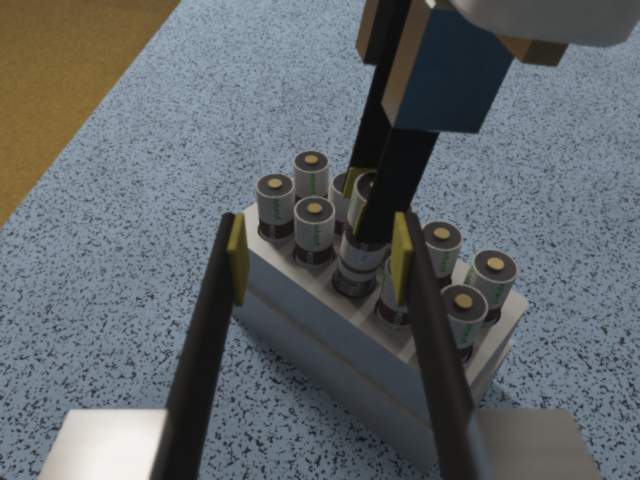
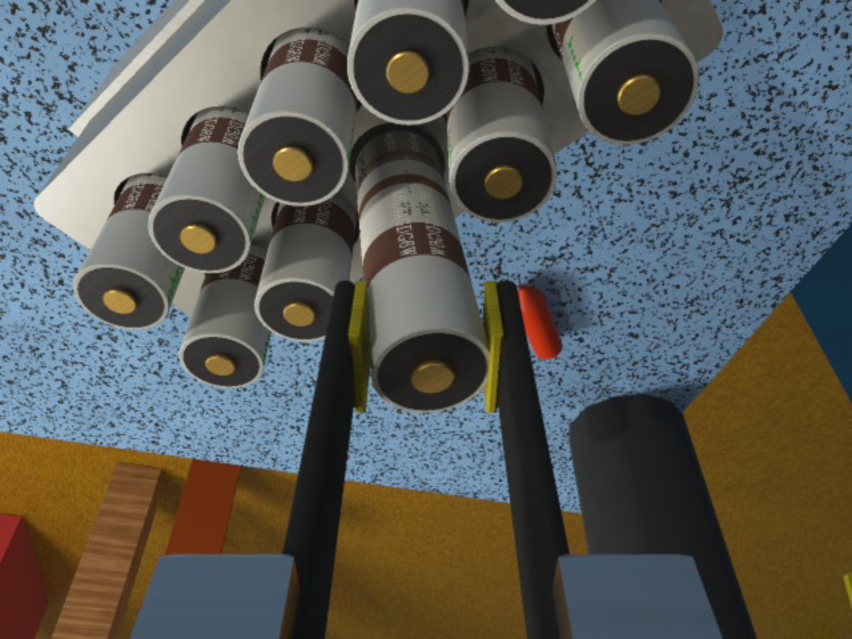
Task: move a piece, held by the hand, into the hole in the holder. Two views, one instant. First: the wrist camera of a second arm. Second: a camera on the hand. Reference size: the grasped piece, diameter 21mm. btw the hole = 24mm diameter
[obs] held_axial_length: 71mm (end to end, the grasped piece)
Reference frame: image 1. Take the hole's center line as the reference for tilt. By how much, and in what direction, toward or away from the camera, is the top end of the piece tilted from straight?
5° toward the camera
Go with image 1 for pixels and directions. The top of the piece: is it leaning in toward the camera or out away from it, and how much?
In toward the camera, 5 degrees
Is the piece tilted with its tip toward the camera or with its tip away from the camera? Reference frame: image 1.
It's tilted 5° with its tip away from the camera.
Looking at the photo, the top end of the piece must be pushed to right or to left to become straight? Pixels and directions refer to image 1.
left
